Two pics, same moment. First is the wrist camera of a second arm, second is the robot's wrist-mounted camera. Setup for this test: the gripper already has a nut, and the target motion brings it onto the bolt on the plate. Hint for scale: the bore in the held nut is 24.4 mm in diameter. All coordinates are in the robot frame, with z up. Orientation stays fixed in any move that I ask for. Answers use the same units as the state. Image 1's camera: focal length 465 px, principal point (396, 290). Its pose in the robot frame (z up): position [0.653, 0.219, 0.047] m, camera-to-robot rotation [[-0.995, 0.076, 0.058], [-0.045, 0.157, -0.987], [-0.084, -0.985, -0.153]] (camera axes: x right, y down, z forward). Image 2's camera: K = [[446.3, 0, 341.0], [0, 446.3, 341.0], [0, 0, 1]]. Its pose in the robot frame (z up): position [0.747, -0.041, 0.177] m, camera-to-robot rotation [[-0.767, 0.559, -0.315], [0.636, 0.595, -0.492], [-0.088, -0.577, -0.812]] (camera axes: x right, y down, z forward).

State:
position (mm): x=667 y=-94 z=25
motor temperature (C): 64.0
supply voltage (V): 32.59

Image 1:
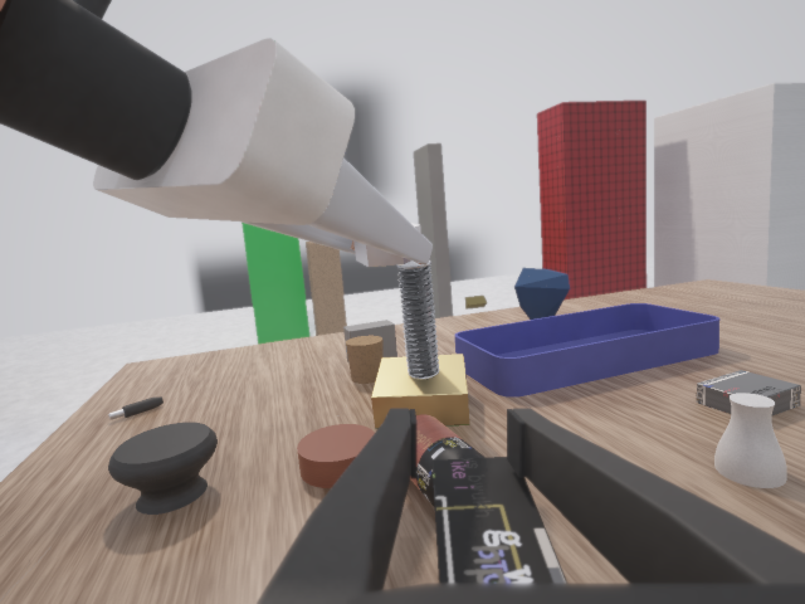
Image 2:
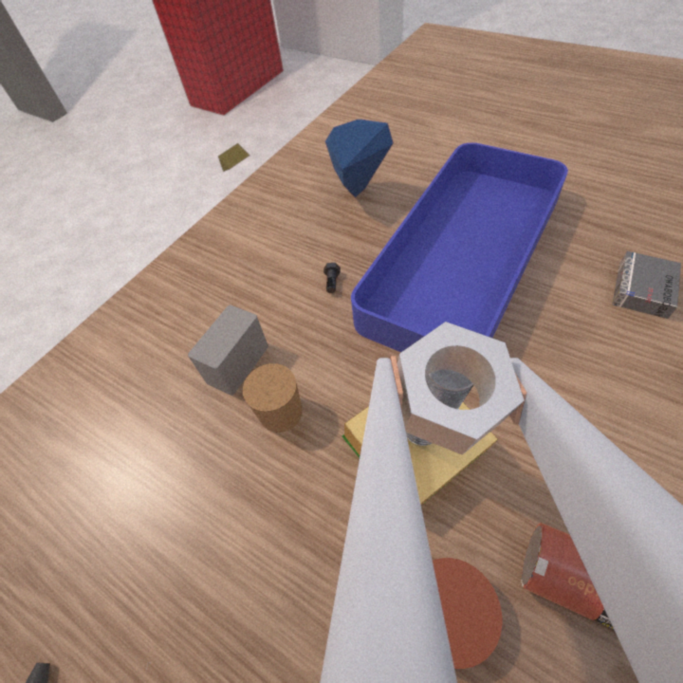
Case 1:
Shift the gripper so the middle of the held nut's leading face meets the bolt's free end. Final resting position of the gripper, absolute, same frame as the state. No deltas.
x=651 y=-105 z=20
